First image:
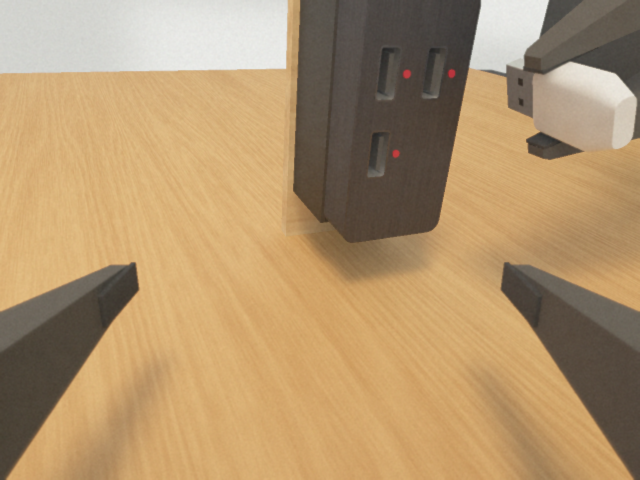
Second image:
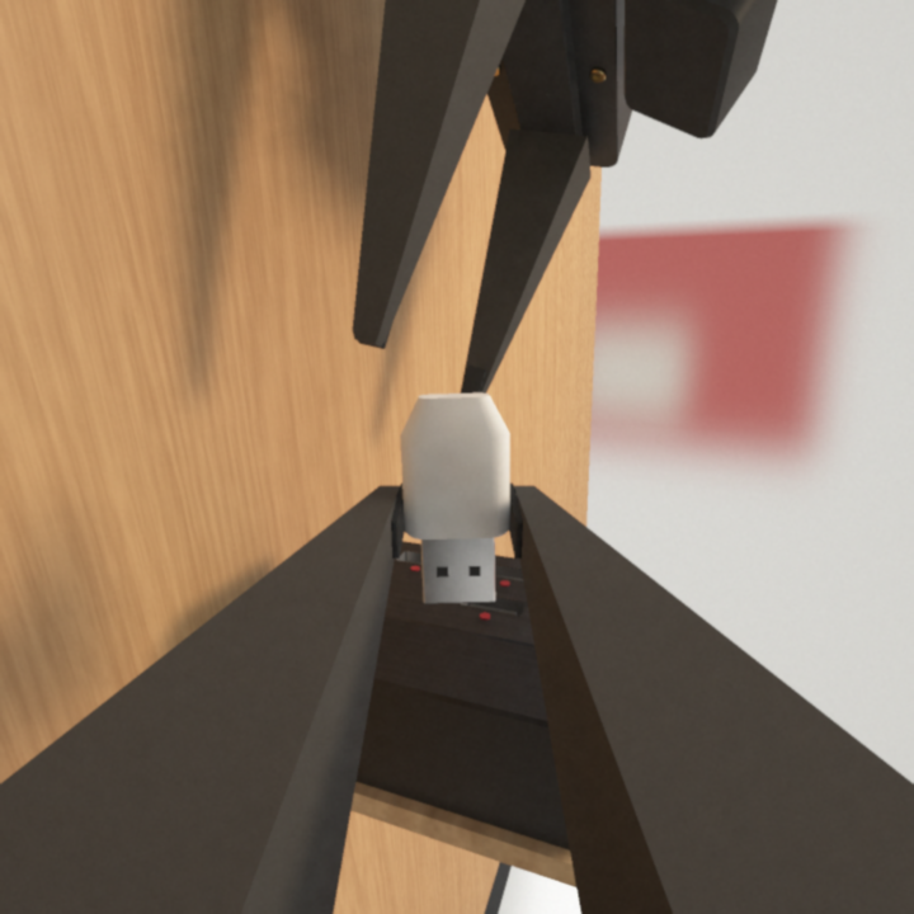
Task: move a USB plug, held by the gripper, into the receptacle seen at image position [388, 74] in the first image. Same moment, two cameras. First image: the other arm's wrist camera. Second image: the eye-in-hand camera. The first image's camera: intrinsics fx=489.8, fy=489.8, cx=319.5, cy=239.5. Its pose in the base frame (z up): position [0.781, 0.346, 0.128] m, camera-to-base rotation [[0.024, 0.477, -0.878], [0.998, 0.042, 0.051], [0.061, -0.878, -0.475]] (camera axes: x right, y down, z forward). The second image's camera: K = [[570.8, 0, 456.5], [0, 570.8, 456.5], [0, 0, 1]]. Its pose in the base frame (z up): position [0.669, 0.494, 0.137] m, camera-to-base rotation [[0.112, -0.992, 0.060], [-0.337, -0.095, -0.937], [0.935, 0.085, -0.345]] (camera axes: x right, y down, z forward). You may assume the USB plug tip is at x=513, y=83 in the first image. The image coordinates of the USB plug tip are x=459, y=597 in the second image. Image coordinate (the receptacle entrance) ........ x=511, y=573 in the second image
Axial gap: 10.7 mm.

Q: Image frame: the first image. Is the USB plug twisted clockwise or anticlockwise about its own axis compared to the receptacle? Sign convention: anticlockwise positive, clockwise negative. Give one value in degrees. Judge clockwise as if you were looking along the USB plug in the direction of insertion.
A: +21
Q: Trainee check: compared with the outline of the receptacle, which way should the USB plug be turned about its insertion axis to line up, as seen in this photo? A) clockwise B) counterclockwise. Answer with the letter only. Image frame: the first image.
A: A
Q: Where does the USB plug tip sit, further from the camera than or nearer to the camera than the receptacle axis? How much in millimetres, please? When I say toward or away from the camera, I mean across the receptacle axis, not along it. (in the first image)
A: further, 30.4 mm
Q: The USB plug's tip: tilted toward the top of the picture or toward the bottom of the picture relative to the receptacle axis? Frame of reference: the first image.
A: up
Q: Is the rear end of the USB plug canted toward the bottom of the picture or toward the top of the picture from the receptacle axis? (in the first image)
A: down
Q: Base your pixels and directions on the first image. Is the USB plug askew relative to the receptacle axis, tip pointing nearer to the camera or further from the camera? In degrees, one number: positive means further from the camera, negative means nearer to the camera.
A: +2
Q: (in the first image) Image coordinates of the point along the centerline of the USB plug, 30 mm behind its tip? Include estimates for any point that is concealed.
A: x=607, y=117
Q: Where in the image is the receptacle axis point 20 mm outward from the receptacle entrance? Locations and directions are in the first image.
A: x=432, y=91
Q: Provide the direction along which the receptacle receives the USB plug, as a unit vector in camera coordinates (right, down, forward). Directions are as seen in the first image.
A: [-0.37, -0.46, 0.80]
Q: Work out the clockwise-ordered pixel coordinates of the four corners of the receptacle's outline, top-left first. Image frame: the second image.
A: x=488, y=564, x=542, y=572, x=537, y=583, x=481, y=574
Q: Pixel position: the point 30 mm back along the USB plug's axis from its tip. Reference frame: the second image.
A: x=454, y=422
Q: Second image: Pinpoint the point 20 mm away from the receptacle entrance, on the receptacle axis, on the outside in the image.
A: x=512, y=488
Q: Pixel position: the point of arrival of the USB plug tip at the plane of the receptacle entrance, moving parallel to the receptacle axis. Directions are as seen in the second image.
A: x=460, y=651
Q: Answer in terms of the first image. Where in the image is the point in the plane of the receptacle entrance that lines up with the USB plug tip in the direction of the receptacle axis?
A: x=486, y=75
